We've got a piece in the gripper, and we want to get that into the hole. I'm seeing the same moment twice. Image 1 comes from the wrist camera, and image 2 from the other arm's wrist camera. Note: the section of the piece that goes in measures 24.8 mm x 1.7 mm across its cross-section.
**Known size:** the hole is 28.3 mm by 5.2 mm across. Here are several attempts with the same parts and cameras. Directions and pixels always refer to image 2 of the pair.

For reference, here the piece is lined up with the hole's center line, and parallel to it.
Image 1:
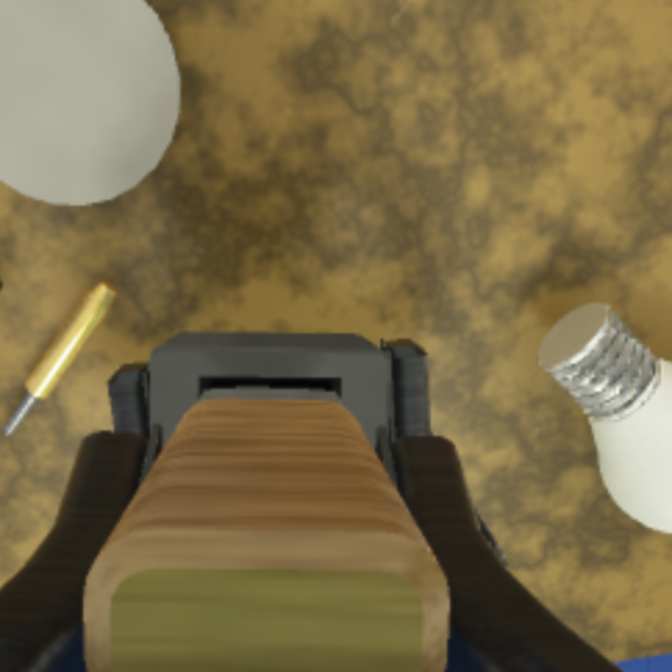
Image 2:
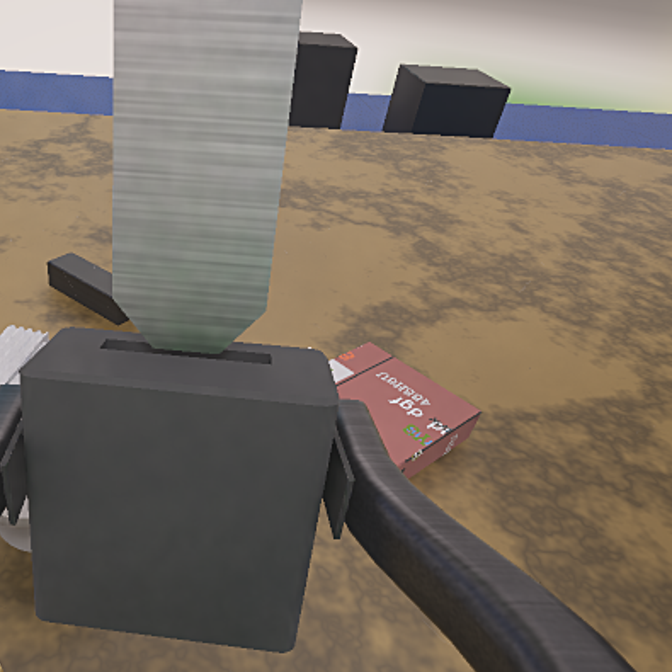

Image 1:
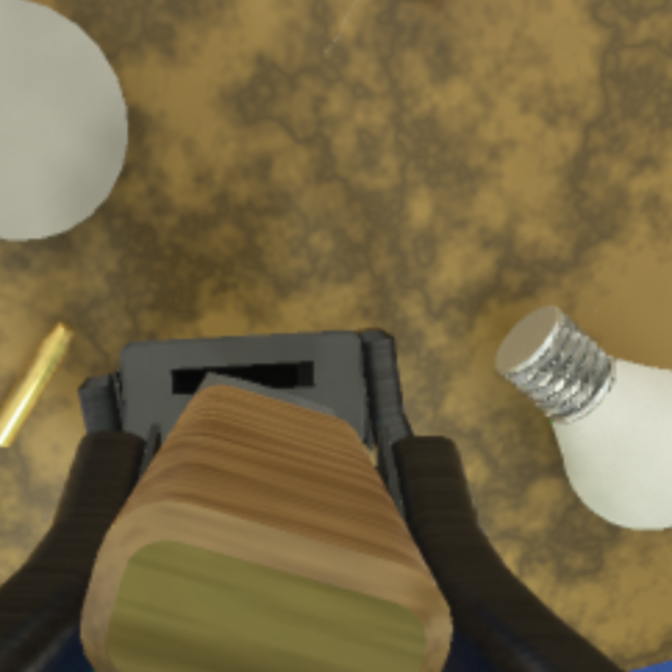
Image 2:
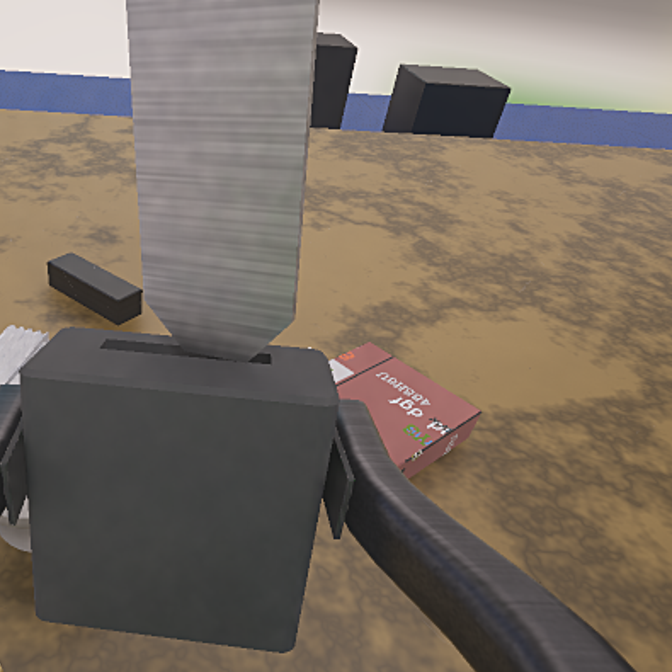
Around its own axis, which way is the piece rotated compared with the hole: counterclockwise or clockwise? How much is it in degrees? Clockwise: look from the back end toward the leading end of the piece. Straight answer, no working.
20° clockwise
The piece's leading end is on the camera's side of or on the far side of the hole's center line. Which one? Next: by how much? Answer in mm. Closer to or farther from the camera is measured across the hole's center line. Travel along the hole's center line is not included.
3 mm to the camera's side
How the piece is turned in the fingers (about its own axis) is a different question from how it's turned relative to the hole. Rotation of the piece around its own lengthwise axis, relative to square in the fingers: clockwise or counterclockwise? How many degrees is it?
16° clockwise
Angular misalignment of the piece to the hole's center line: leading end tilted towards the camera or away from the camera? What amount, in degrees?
6° away
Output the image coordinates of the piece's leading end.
[215, 355]

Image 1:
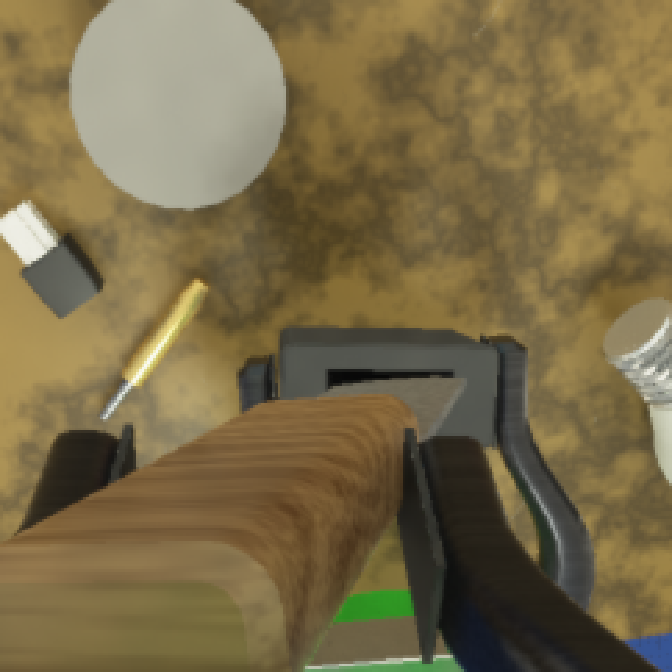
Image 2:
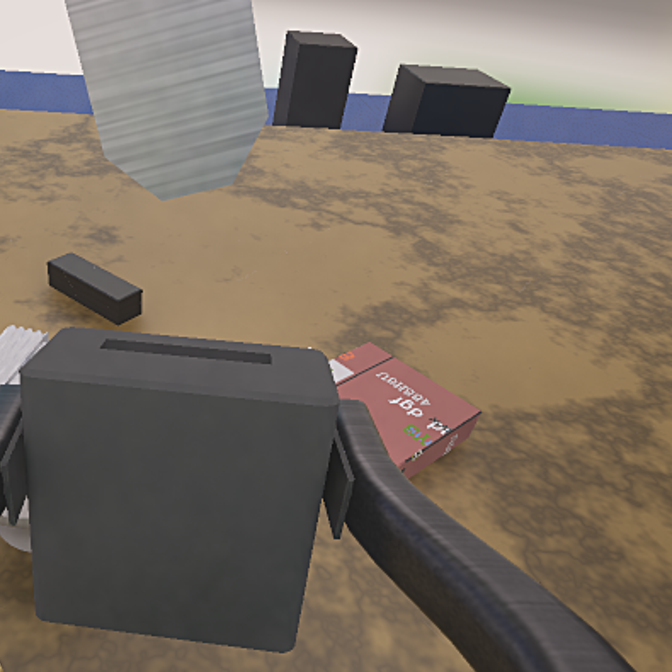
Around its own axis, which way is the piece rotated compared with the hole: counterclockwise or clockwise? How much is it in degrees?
7° counterclockwise
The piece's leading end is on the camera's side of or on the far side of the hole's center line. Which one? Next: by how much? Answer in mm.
3 mm to the far side
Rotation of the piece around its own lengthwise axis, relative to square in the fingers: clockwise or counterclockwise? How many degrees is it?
7° counterclockwise
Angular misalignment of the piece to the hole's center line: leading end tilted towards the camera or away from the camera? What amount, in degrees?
1° towards
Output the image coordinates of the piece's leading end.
[196, 192]

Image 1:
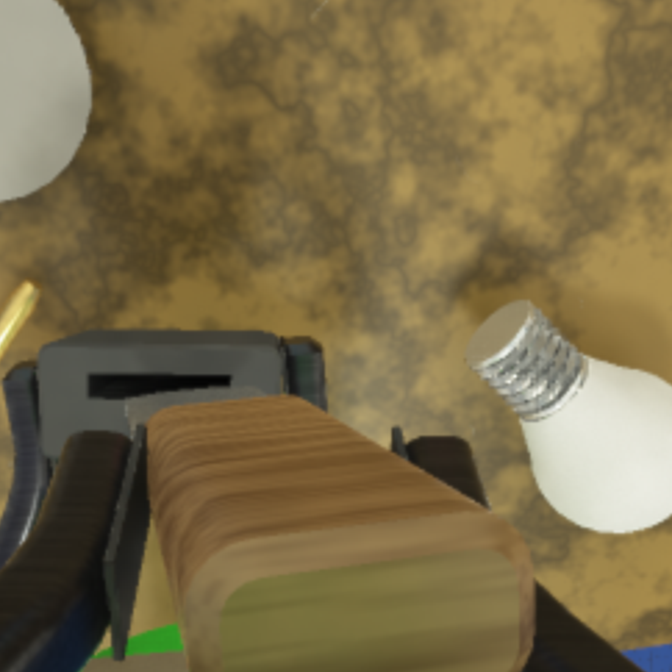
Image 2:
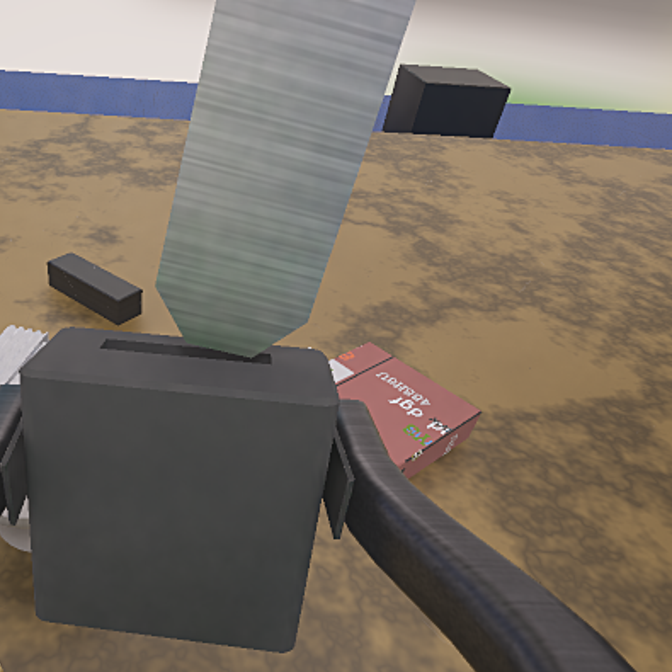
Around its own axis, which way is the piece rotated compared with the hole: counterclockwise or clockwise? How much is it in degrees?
5° counterclockwise
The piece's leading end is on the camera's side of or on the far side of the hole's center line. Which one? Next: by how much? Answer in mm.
1 mm to the camera's side
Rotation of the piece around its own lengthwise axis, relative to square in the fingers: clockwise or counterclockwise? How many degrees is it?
5° counterclockwise
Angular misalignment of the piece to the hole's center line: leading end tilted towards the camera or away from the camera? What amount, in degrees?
0°
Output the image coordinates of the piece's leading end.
[219, 349]

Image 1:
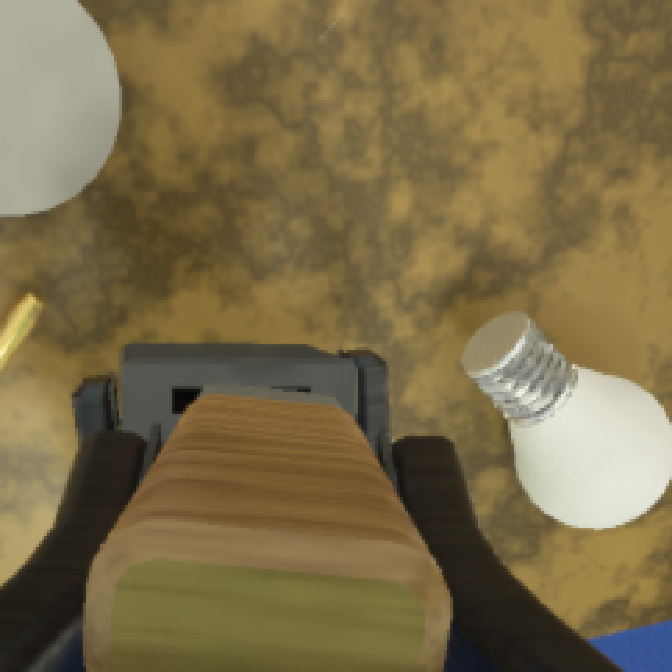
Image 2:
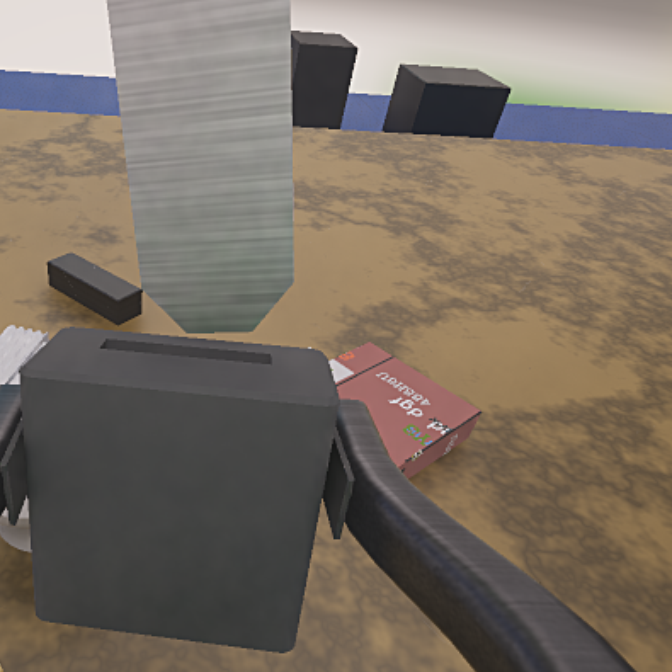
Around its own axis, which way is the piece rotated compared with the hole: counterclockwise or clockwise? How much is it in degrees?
5° clockwise
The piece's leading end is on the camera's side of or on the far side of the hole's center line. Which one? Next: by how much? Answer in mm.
2 mm to the far side
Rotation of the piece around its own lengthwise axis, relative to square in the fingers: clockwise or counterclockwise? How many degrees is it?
5° clockwise
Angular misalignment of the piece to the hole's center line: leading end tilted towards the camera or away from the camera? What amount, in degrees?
0°
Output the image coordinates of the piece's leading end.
[219, 332]

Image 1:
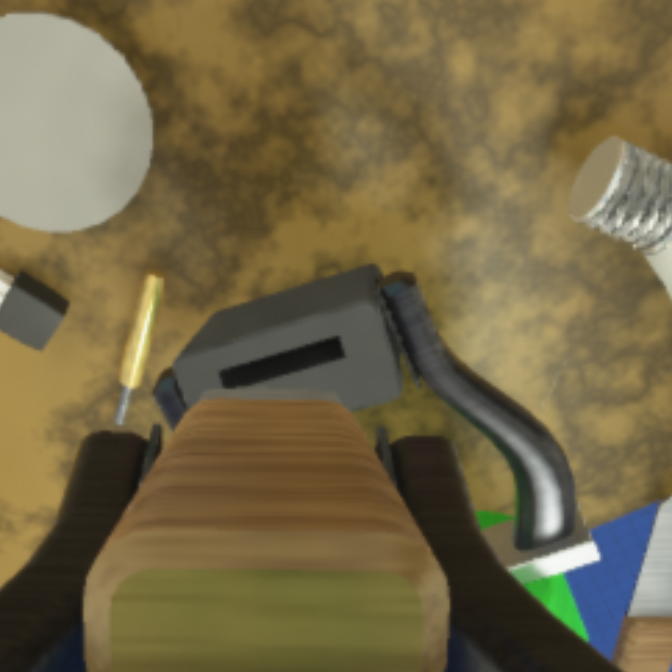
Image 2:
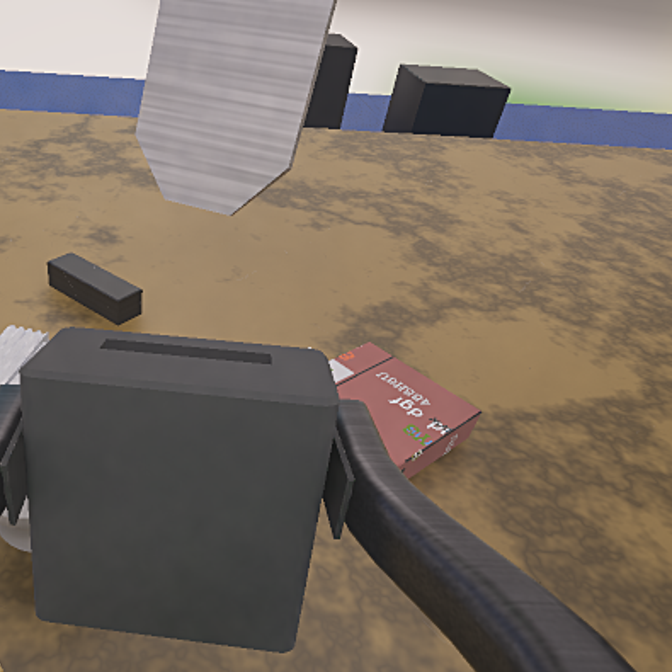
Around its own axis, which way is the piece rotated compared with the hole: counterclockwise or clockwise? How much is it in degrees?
19° clockwise
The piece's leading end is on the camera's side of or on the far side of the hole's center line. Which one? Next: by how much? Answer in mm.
1 mm to the far side
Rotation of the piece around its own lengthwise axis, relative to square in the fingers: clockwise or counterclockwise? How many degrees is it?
0°
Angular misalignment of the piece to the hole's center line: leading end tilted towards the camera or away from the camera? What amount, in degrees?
6° towards
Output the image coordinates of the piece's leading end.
[197, 207]
